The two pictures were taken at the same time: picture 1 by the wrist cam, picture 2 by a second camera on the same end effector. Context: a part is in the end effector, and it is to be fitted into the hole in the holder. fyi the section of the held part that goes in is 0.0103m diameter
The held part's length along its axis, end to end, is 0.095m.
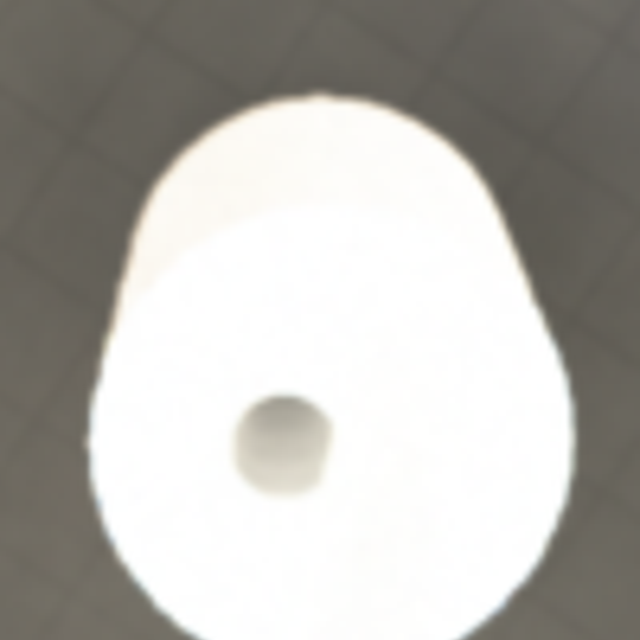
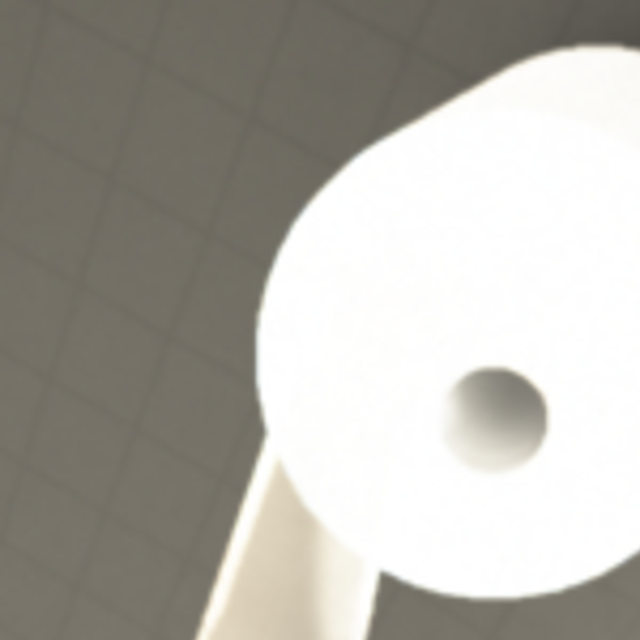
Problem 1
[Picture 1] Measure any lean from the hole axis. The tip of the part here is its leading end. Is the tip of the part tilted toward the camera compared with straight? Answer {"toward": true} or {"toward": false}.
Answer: {"toward": true}
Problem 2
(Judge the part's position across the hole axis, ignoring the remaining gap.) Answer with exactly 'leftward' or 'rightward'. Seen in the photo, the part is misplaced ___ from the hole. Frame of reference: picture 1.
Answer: rightward
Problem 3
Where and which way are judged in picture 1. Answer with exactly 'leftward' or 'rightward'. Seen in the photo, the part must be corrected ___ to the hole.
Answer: leftward
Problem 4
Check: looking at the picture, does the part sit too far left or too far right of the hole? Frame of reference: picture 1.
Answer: Too far right
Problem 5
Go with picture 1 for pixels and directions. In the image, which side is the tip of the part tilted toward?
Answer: Right
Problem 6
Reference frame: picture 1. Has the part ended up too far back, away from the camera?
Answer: No
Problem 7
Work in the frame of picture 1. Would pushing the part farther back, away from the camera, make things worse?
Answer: No
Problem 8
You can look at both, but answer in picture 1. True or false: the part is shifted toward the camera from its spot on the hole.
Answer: True
